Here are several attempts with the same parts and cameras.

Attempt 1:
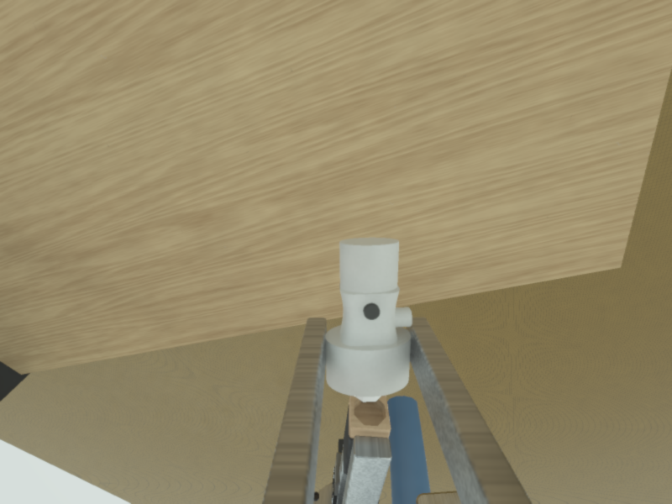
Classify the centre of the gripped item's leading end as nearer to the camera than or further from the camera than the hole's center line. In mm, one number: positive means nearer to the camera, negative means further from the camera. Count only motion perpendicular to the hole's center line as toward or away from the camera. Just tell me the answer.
0.9
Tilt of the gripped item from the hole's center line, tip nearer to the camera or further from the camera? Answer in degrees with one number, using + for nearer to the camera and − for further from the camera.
11
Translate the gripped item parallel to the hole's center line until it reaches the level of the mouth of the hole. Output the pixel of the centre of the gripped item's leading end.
(363, 409)

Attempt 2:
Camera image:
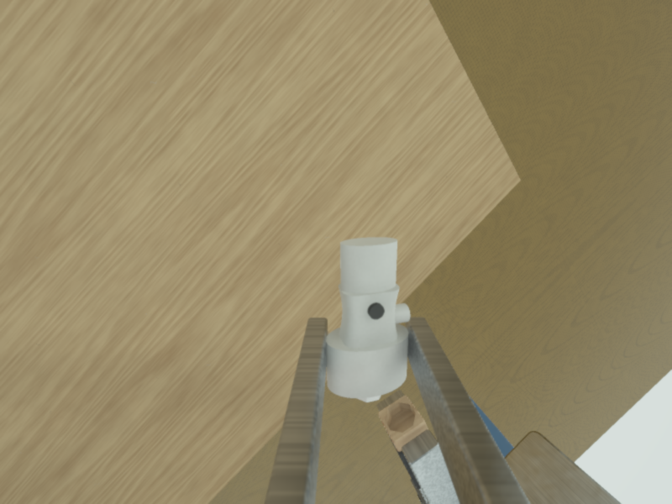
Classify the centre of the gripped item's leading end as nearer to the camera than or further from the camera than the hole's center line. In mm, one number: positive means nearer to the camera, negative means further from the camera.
3.6
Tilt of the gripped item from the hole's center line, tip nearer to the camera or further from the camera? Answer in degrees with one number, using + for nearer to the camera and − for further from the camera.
2
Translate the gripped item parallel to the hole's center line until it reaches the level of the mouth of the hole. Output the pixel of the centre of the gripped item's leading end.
(388, 431)

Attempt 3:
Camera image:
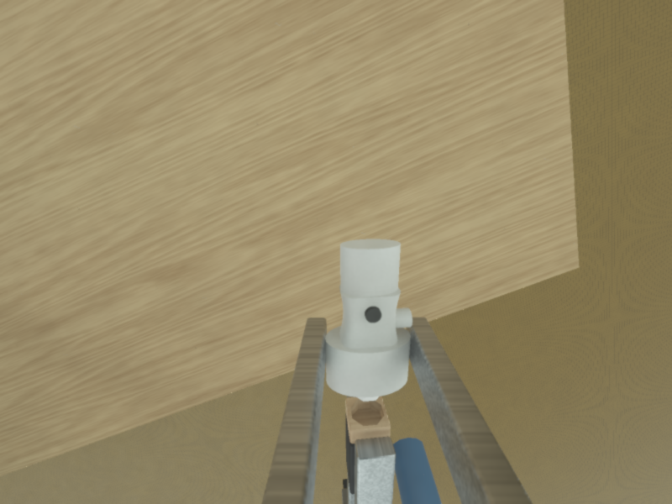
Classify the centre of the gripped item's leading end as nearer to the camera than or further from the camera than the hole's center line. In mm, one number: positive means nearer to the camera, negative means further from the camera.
0.1
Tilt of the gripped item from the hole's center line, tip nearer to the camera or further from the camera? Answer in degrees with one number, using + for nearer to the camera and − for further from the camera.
0
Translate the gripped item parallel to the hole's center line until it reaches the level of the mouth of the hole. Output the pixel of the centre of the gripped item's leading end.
(366, 411)

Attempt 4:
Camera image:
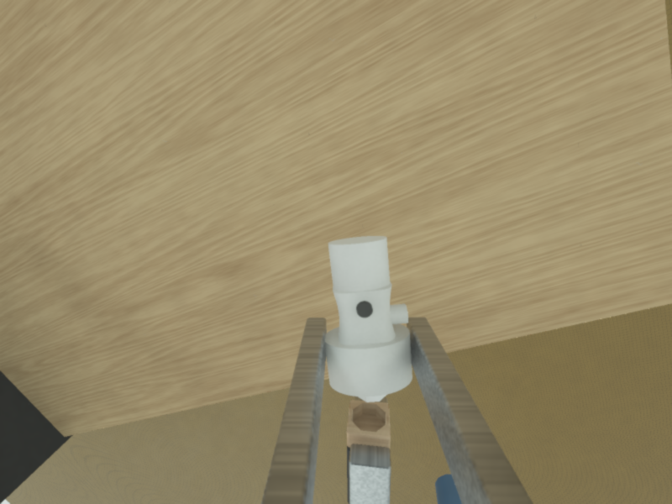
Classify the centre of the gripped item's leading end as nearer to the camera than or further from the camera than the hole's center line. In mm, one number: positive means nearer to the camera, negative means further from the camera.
-3.8
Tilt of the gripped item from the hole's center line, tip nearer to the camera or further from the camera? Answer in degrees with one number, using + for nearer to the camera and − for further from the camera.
2
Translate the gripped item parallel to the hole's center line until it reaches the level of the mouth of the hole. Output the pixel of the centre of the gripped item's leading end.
(371, 409)

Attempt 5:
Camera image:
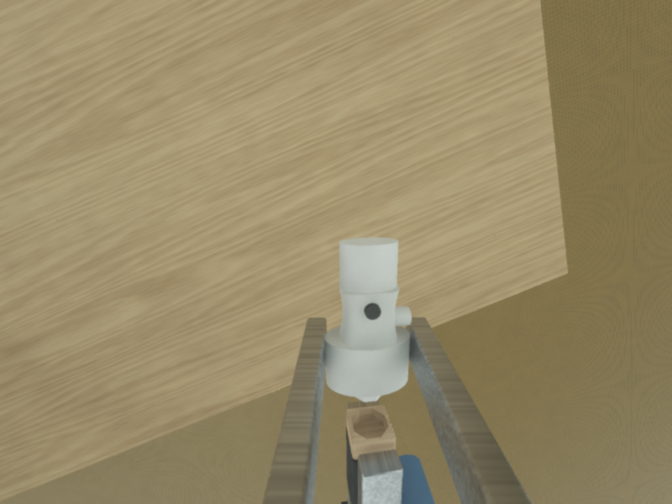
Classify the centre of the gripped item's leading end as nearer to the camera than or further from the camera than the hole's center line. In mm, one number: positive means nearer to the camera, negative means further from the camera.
-6.9
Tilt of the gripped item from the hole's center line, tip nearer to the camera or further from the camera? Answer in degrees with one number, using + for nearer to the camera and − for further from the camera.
0
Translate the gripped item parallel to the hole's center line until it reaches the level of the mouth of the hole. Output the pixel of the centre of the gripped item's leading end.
(366, 408)

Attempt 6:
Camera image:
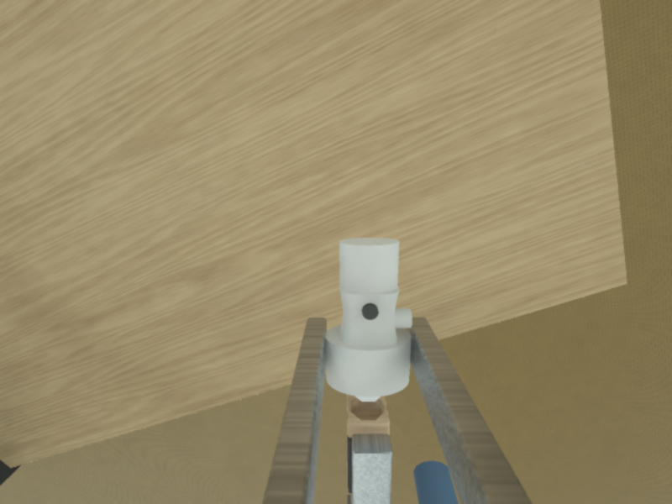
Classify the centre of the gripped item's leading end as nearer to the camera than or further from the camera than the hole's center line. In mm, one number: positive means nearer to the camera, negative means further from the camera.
0.0
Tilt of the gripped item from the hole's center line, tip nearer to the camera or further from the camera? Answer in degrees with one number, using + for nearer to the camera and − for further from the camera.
0
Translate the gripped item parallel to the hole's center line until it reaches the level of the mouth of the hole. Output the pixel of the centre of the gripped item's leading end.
(367, 406)
